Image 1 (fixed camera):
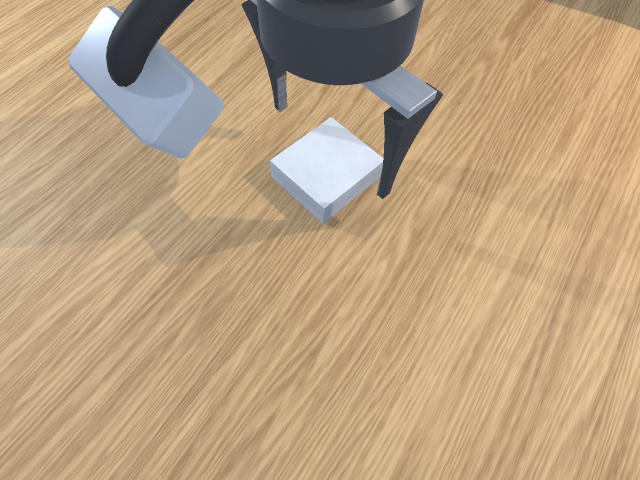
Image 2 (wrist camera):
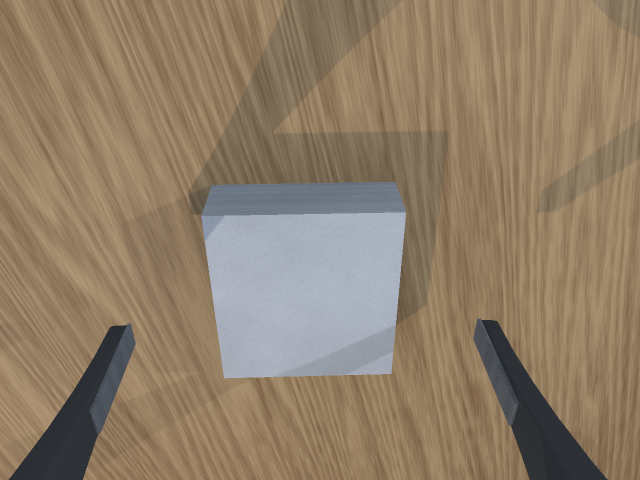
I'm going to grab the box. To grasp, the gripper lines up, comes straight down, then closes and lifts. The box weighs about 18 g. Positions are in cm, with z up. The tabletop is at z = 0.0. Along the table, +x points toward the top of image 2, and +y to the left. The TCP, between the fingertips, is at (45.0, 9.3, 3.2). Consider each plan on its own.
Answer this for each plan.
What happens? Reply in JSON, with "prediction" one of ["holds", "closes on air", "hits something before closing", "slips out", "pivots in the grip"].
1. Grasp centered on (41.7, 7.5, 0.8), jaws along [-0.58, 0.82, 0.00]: {"prediction": "slips out"}
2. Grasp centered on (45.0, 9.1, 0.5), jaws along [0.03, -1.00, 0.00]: {"prediction": "holds"}
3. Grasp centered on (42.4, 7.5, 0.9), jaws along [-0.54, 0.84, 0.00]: {"prediction": "slips out"}
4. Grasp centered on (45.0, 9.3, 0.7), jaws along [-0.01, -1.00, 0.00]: {"prediction": "holds"}
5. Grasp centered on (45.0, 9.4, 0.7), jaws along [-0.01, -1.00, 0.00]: {"prediction": "holds"}
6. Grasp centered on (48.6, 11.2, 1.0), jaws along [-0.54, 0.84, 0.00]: {"prediction": "slips out"}
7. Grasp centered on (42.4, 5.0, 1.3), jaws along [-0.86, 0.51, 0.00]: {"prediction": "closes on air"}
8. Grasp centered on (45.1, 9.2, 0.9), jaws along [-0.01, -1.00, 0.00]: {"prediction": "holds"}
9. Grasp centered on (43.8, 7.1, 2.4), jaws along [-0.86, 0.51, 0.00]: {"prediction": "closes on air"}
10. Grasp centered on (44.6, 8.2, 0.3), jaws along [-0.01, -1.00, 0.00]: {"prediction": "holds"}
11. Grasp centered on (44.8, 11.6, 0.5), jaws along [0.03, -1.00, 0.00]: {"prediction": "hits something before closing"}
